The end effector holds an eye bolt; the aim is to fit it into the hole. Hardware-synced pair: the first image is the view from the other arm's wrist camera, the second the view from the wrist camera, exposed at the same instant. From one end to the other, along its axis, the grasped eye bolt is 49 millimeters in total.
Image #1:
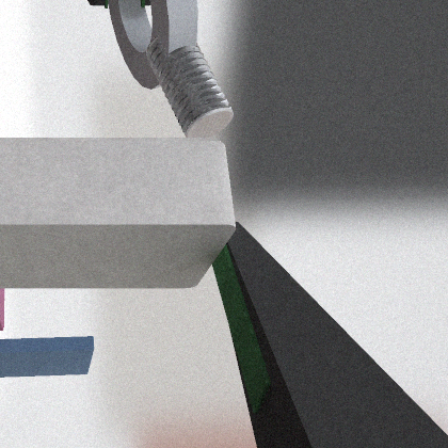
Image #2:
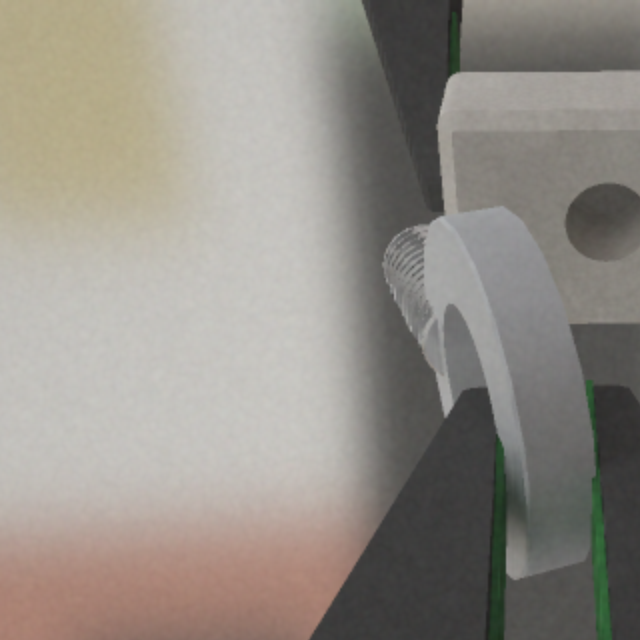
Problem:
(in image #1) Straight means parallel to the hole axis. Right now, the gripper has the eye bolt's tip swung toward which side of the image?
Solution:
Right
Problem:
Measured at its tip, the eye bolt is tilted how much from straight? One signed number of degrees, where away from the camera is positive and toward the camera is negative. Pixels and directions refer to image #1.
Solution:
+6°
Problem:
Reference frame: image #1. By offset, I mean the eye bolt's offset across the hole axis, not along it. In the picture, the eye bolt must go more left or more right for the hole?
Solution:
More left
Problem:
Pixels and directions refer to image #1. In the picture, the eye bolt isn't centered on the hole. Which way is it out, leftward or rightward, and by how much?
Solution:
Rightward, 22.5 mm
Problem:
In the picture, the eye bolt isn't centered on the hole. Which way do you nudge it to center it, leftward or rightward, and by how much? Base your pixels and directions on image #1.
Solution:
Leftward, 22.5 mm
